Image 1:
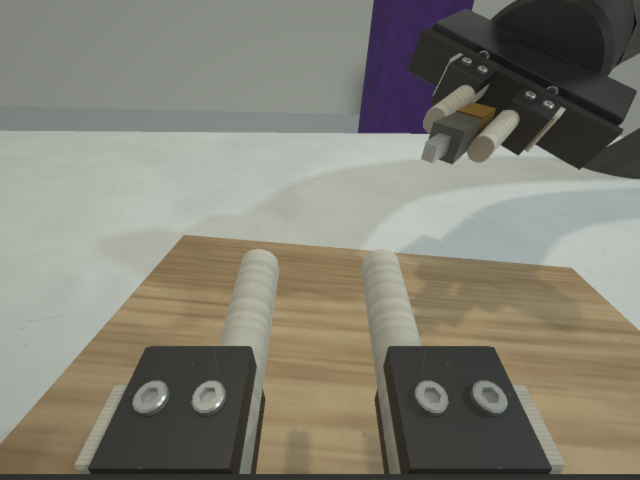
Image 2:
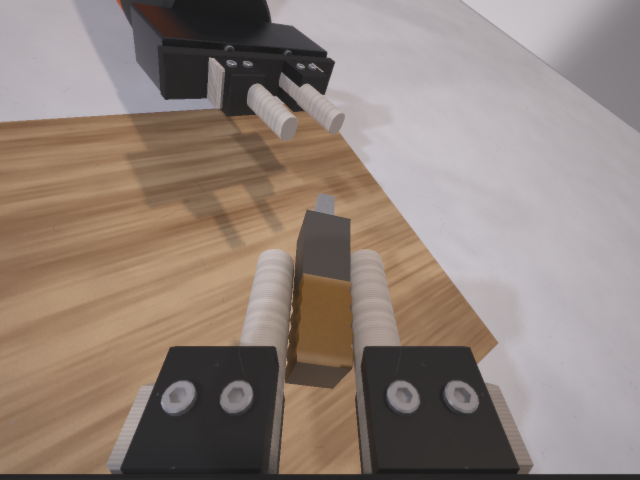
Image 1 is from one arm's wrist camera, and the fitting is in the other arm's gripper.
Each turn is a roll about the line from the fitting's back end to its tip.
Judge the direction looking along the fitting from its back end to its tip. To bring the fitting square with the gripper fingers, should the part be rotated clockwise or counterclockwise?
Counterclockwise
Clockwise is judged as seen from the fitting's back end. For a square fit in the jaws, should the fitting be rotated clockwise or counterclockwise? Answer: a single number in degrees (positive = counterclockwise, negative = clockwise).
15
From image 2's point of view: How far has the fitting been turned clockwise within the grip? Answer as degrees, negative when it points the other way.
15
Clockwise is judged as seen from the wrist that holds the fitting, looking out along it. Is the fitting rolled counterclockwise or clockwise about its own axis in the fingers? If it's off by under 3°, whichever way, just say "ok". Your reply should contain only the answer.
Clockwise
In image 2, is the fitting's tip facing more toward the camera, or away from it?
Away
